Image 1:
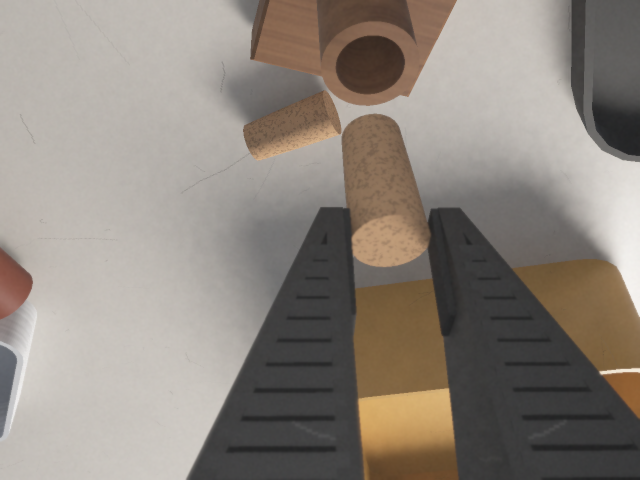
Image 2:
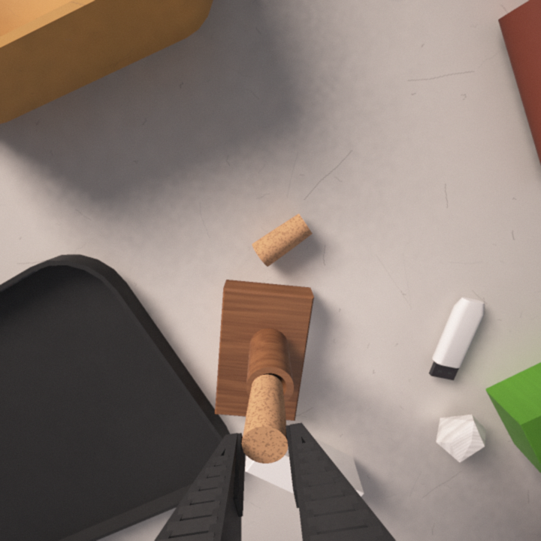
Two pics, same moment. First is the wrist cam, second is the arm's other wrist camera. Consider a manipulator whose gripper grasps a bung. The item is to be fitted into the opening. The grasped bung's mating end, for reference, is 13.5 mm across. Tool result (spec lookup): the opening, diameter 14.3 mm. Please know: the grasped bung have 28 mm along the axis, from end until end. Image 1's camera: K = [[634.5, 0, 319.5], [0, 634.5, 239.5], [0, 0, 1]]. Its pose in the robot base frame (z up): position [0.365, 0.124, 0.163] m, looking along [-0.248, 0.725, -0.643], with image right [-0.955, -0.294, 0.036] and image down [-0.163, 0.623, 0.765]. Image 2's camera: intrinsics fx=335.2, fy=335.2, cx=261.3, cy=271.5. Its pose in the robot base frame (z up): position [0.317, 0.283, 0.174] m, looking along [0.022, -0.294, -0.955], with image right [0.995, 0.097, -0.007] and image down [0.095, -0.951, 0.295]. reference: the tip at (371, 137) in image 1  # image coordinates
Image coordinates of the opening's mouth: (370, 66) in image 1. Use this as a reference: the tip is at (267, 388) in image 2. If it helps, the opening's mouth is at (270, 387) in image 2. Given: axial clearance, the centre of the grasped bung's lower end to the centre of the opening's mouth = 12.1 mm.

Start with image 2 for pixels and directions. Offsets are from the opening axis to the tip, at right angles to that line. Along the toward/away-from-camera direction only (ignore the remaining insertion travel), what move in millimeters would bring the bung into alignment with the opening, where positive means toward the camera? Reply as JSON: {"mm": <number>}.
{"mm": -9}
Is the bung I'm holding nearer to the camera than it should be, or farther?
It's nearer than it should be.
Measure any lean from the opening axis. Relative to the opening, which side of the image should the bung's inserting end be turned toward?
Left
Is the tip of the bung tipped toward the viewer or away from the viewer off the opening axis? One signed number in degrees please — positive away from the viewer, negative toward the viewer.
-0.1
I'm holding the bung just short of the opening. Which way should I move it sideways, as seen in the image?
Right.
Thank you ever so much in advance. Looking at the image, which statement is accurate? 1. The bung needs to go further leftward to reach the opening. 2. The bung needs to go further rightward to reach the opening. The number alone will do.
2
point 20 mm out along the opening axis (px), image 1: (379, 129)
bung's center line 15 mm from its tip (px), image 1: (380, 189)
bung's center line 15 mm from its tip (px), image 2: (266, 415)
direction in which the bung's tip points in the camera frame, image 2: [0.04, -0.30, 0.95]
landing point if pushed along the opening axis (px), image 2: (266, 370)
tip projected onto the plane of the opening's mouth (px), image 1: (366, 100)
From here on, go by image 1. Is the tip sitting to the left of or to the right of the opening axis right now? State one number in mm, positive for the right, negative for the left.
-2
